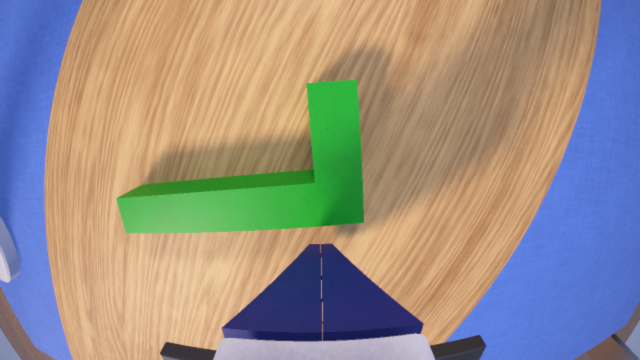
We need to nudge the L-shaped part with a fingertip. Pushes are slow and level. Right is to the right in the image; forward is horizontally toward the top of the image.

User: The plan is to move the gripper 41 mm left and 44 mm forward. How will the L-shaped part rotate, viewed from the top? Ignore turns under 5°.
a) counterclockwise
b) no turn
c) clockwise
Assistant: b

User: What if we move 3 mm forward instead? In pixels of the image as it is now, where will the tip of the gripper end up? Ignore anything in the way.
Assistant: (321, 253)

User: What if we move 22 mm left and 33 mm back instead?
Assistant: (280, 306)

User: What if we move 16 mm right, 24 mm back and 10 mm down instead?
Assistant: (347, 283)
